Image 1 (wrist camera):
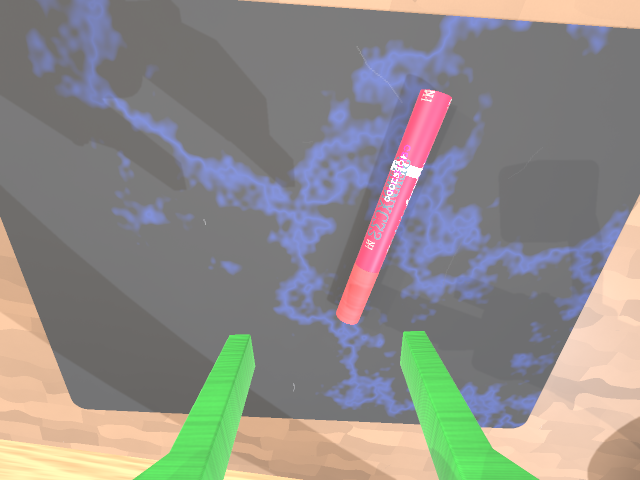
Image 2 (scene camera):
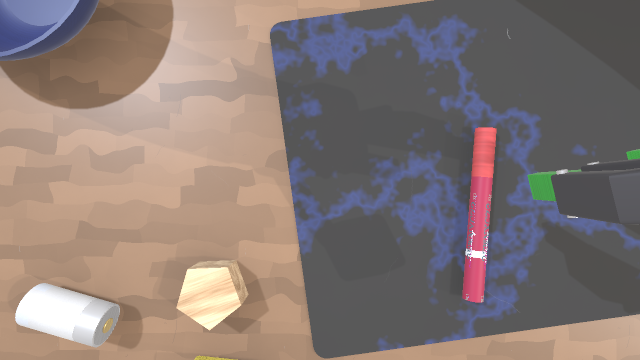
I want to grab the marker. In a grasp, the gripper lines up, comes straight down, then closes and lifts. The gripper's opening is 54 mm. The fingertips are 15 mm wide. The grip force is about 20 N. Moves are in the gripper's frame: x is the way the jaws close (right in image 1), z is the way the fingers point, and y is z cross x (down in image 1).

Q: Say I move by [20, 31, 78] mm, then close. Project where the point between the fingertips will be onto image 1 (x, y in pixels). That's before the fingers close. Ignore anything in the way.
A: [355, 299]

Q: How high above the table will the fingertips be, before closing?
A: 8 mm

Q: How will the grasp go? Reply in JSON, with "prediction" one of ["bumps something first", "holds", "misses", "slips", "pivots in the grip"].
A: {"prediction": "holds"}
